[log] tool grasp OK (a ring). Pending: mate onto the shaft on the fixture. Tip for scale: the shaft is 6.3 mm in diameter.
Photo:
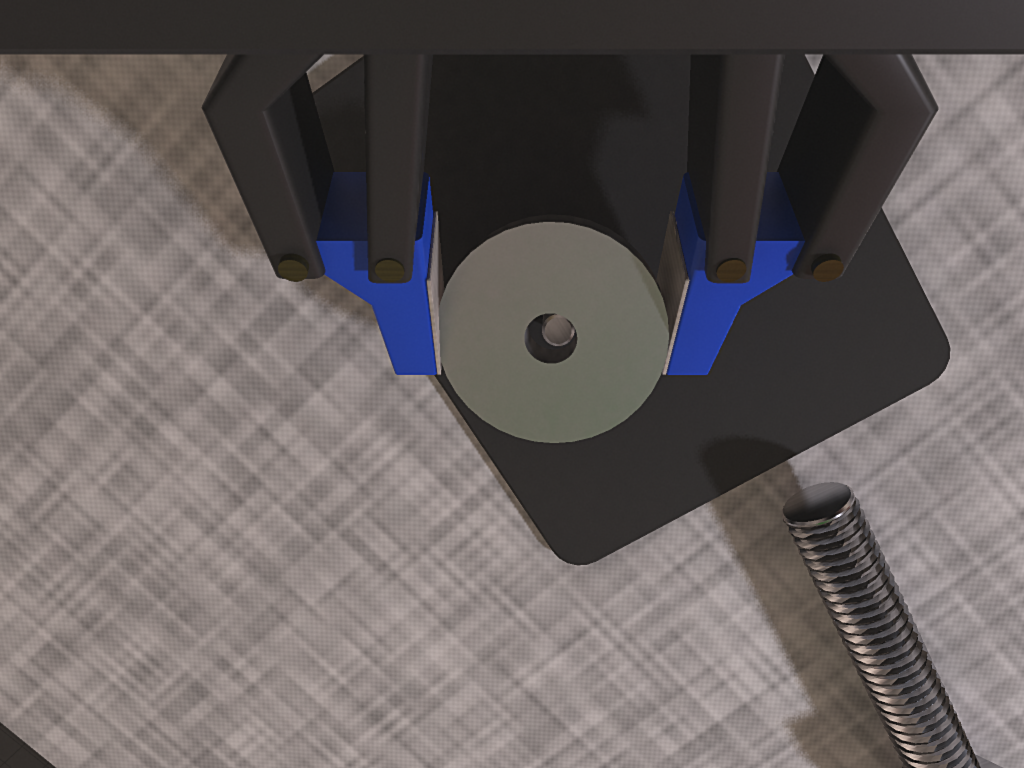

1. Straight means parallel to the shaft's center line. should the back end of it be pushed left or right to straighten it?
right
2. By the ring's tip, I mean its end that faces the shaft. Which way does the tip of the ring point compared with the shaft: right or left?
Right
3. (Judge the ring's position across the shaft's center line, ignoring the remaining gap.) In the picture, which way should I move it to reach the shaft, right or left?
right
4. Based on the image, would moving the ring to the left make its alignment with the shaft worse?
Yes
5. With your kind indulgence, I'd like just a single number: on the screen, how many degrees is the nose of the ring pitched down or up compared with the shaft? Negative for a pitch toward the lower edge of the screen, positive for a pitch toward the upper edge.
+7°
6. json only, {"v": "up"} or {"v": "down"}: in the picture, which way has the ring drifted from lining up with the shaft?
{"v": "up"}
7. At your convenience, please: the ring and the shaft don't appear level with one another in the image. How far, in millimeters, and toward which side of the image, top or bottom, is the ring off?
Toward the top, 1.5 mm
